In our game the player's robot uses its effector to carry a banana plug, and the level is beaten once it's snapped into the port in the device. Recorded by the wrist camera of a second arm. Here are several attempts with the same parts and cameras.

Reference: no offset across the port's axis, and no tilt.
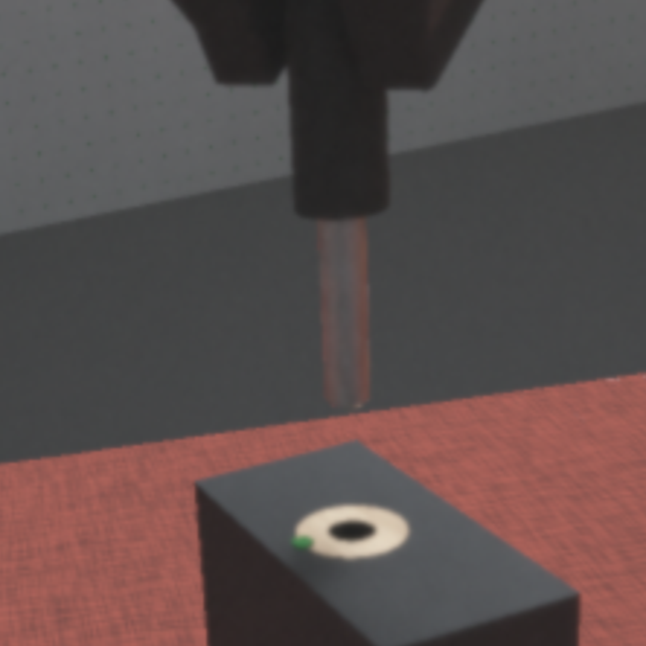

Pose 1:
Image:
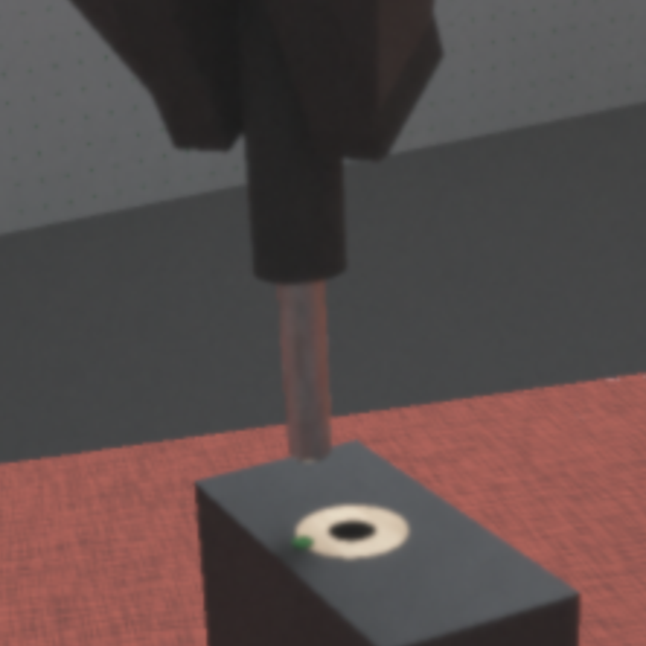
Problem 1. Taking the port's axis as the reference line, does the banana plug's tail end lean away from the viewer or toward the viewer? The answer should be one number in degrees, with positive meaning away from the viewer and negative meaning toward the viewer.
-1.4
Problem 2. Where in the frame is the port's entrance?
(352, 531)
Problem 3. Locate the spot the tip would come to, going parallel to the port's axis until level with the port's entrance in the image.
(313, 533)

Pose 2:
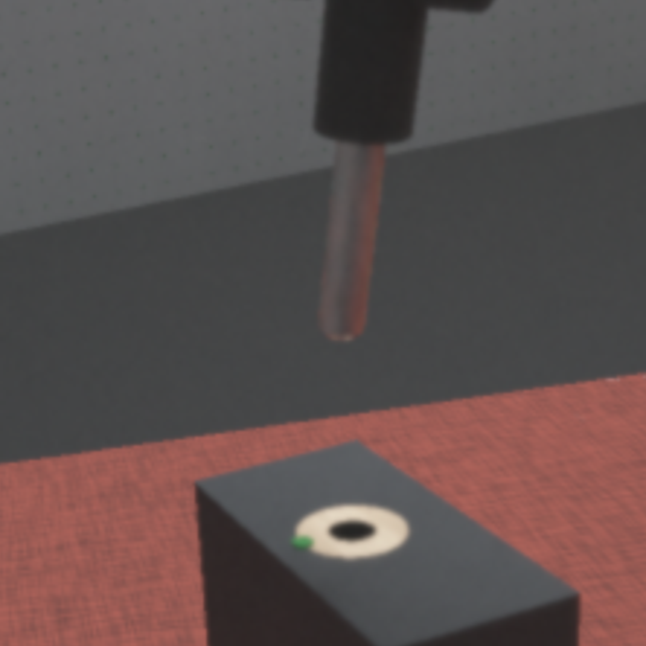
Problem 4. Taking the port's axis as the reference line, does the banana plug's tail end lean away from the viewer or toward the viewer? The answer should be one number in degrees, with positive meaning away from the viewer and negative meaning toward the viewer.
-3.7
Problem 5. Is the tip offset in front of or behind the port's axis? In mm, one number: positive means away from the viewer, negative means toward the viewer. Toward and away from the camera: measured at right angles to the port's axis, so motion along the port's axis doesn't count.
-1
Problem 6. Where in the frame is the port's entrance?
(352, 531)
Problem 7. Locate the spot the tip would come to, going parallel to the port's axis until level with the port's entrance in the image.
(347, 536)

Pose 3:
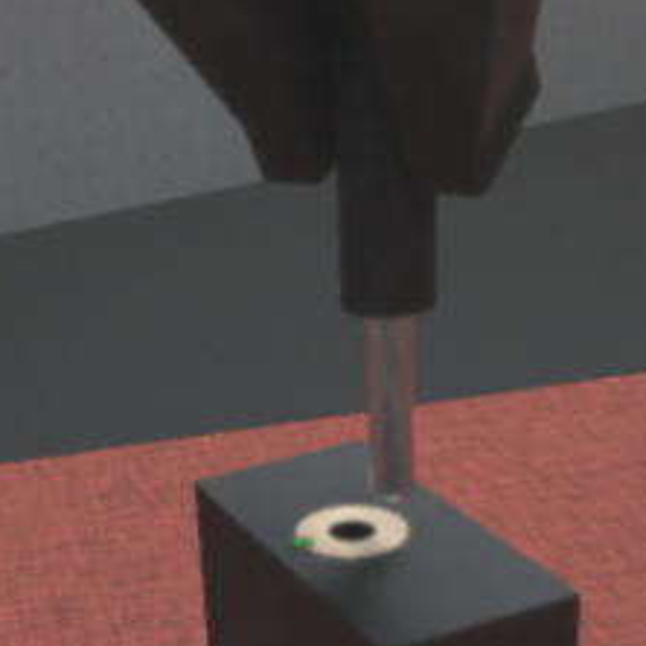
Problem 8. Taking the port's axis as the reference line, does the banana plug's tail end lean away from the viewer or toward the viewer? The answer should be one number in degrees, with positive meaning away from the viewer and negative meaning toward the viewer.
0.0
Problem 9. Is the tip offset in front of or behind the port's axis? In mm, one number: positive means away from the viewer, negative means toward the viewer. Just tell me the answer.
-3
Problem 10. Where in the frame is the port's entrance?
(352, 531)
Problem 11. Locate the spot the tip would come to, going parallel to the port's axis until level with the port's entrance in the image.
(393, 542)

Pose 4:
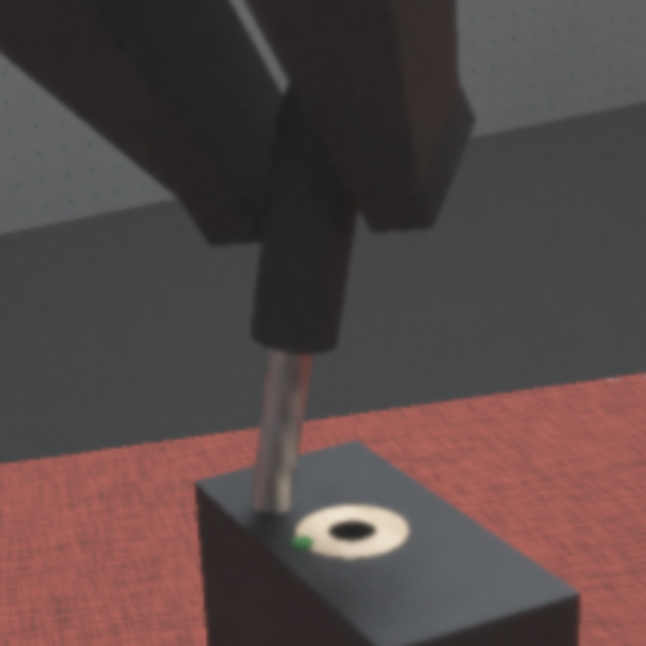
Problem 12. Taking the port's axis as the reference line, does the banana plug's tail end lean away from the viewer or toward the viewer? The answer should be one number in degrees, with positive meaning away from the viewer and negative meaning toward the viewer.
-2.4
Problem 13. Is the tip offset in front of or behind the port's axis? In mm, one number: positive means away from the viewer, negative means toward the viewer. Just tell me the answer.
5
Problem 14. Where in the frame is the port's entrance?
(352, 531)
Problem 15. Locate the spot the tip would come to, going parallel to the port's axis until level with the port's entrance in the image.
(270, 512)

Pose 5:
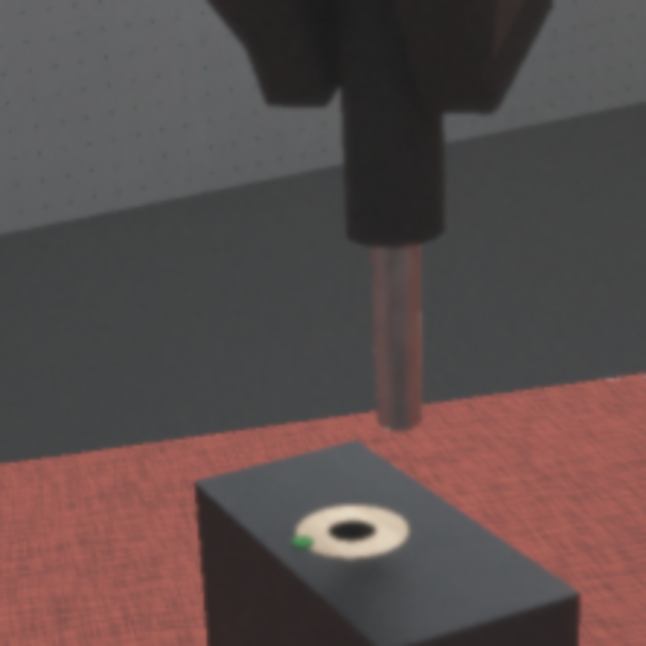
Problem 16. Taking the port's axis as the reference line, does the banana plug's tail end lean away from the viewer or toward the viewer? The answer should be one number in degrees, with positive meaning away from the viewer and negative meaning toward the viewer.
-3.1
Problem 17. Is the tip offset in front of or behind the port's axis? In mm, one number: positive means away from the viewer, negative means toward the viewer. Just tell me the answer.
-2
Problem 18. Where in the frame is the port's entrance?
(352, 531)
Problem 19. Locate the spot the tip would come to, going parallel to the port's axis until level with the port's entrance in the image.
(401, 540)

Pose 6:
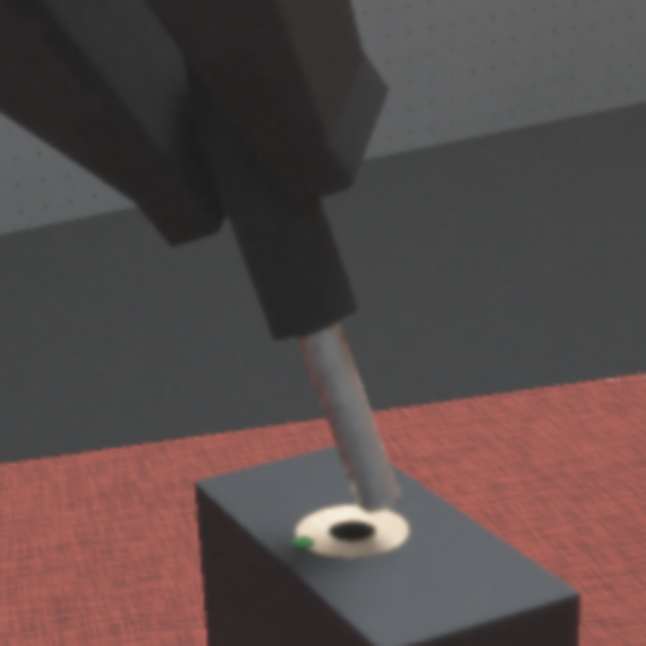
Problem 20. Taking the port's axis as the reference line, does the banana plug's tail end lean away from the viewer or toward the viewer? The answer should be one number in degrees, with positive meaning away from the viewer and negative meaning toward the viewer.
10.4
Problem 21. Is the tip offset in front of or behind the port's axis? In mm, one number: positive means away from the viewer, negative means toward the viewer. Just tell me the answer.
-2
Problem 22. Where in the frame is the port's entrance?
(352, 531)
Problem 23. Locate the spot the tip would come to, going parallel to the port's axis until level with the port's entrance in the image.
(382, 539)

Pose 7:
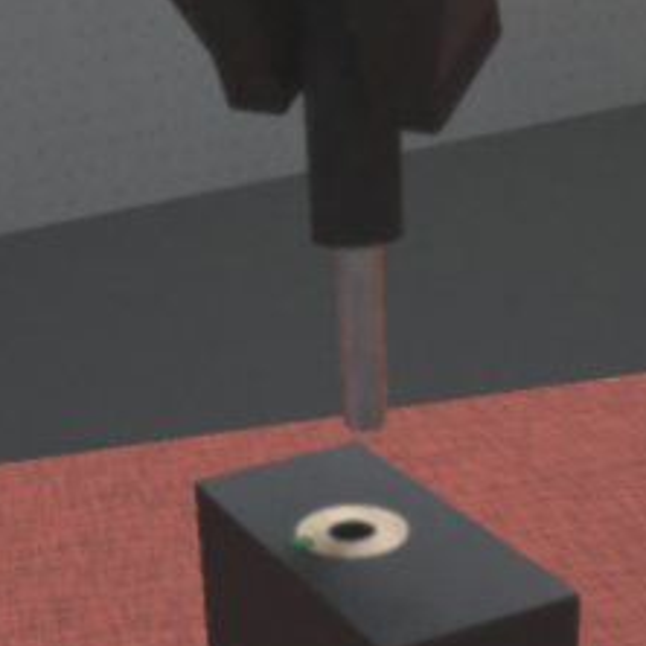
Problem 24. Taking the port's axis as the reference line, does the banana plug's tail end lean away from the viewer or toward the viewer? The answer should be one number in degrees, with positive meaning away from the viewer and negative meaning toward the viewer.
2.4
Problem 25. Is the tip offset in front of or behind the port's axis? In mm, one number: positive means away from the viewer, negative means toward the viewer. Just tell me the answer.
3
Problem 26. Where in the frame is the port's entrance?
(352, 531)
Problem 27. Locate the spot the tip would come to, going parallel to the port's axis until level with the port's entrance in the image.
(368, 518)
